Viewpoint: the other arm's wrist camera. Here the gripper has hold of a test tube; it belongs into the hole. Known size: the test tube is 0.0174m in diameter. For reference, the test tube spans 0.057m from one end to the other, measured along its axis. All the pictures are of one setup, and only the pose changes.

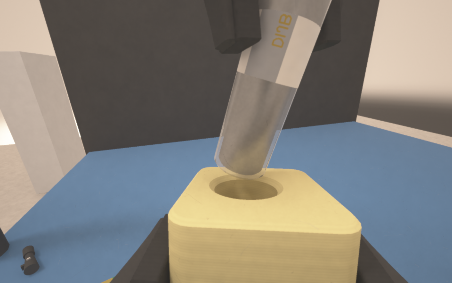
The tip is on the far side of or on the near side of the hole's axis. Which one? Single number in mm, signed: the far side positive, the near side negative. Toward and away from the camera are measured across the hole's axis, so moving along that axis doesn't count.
4.1

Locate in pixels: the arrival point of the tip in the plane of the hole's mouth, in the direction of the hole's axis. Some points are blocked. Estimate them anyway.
(238,180)

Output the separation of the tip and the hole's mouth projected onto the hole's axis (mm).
4.9

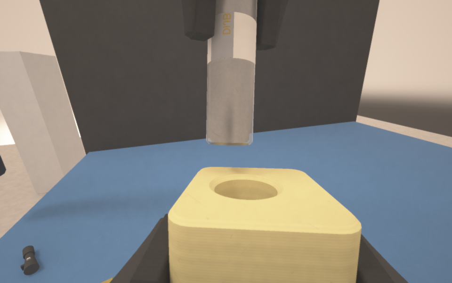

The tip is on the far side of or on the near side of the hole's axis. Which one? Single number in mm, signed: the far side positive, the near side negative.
13.4

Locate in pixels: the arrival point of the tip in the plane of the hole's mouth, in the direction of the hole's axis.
(229,172)

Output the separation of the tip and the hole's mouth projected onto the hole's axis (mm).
11.0

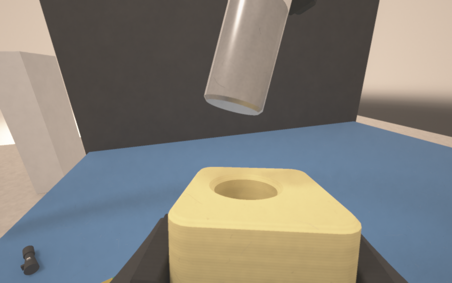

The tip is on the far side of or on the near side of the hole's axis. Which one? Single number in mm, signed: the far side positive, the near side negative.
-2.3

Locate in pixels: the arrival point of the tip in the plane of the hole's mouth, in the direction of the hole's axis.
(231,186)

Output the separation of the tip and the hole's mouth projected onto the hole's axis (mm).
23.7

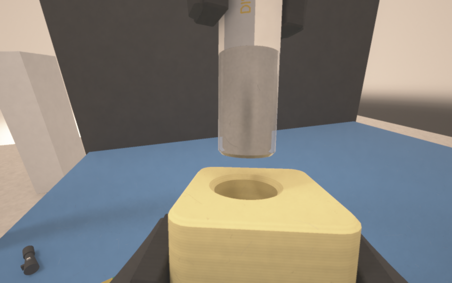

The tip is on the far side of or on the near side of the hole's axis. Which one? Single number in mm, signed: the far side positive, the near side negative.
0.0

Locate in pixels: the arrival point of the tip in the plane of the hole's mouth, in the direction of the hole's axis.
(245,184)

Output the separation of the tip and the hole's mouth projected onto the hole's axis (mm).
10.1

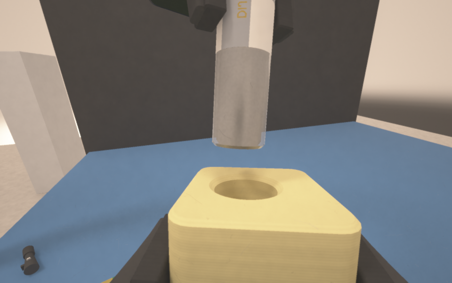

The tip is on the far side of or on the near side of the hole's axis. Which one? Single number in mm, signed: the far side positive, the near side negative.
5.1

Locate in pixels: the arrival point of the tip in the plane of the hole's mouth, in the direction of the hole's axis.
(237,179)

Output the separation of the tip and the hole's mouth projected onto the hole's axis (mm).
11.5
